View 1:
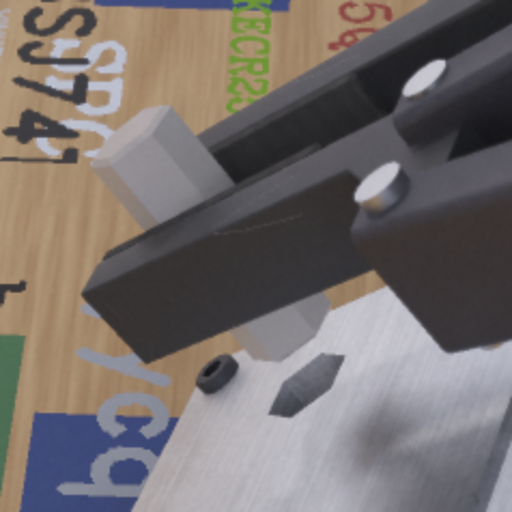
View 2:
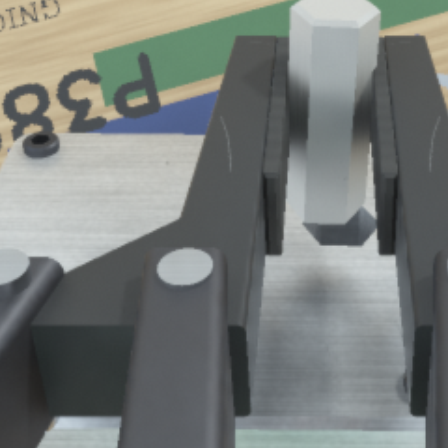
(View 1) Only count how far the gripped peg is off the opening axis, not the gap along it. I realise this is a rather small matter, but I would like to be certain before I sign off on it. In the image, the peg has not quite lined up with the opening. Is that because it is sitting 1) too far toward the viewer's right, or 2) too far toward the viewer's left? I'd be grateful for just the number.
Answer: 1
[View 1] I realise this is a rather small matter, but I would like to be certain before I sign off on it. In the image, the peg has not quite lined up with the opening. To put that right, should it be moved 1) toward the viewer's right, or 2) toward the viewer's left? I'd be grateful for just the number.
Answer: 2
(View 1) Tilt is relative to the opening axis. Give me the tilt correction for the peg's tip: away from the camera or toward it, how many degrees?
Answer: Away from the camera, 1.5°
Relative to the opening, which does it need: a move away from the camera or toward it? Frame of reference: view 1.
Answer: away
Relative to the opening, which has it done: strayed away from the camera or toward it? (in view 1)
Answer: toward
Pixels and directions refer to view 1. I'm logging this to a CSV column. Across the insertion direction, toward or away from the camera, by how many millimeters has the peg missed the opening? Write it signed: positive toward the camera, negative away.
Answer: 5.4
